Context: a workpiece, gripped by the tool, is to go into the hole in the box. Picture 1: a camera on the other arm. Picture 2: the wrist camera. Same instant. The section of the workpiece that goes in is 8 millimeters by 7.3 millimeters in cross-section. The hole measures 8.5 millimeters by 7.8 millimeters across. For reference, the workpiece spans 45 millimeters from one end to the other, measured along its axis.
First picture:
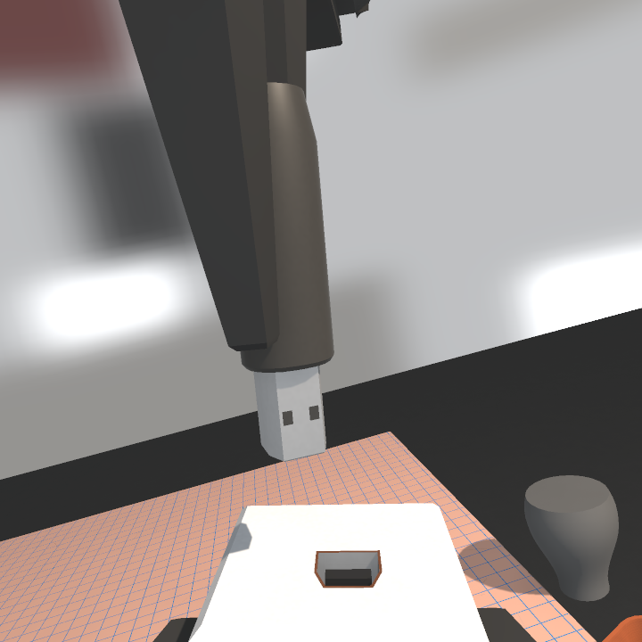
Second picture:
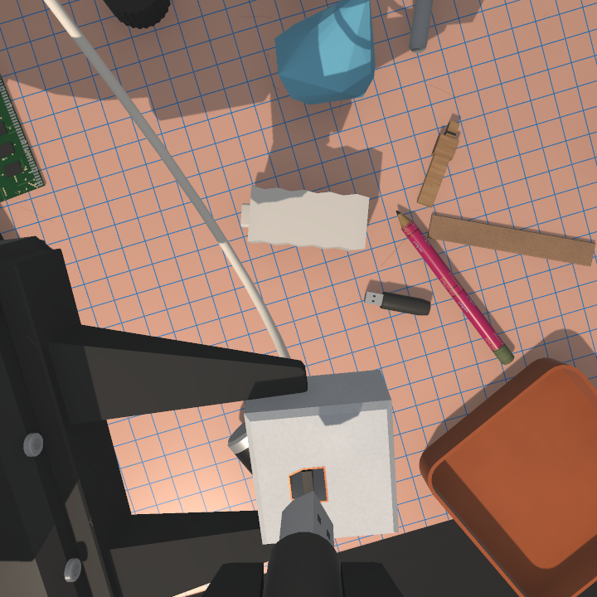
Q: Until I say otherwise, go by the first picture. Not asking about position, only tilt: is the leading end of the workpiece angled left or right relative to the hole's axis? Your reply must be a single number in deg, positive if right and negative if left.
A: 3
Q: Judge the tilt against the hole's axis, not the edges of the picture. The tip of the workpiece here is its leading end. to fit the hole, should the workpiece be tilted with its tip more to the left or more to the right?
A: left
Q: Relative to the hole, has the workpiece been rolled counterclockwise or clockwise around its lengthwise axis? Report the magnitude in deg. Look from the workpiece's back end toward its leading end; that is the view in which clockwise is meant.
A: 22 degrees counterclockwise
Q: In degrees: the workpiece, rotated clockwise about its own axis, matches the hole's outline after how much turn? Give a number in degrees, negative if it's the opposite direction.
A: 22
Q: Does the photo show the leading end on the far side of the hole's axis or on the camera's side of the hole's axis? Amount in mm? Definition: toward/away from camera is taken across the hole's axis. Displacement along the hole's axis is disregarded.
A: 0.4 mm to the far side
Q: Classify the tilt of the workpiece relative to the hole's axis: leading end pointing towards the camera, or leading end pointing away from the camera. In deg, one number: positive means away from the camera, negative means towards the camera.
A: 1
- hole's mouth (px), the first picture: (348, 568)
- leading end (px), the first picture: (296, 448)
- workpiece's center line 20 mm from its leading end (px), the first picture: (282, 301)
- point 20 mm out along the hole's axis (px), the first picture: (344, 428)
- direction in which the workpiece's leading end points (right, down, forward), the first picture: [0.08, 0.99, 0.14]
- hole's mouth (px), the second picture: (308, 485)
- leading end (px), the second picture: (306, 514)
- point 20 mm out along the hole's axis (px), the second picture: (309, 553)
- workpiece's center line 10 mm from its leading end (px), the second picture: (305, 552)
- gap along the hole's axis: 17.3 mm
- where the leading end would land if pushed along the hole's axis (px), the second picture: (305, 460)
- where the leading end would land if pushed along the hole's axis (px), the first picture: (301, 568)
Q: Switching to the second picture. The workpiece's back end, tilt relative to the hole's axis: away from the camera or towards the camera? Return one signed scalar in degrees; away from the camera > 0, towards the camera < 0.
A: -3
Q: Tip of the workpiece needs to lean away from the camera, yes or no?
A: No
